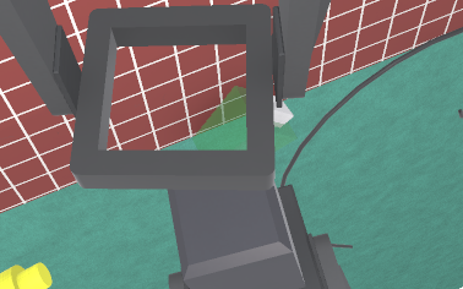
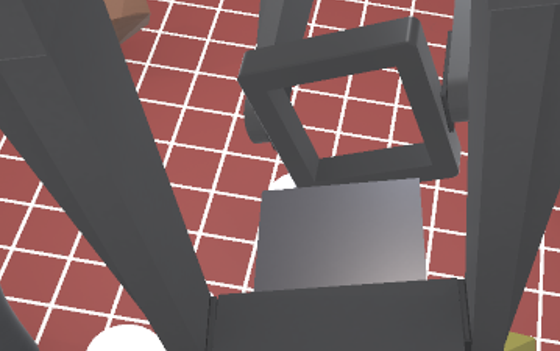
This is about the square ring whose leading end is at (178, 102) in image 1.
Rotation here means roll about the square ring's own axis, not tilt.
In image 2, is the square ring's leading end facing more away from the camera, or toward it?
Toward
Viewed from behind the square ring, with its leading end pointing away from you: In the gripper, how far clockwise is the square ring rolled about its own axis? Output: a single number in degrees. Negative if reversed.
4
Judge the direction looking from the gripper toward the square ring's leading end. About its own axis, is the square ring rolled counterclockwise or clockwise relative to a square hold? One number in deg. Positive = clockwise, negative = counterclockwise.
4
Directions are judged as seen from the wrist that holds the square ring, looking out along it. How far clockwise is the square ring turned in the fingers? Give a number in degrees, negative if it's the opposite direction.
4
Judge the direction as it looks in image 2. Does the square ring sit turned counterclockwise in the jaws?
Yes
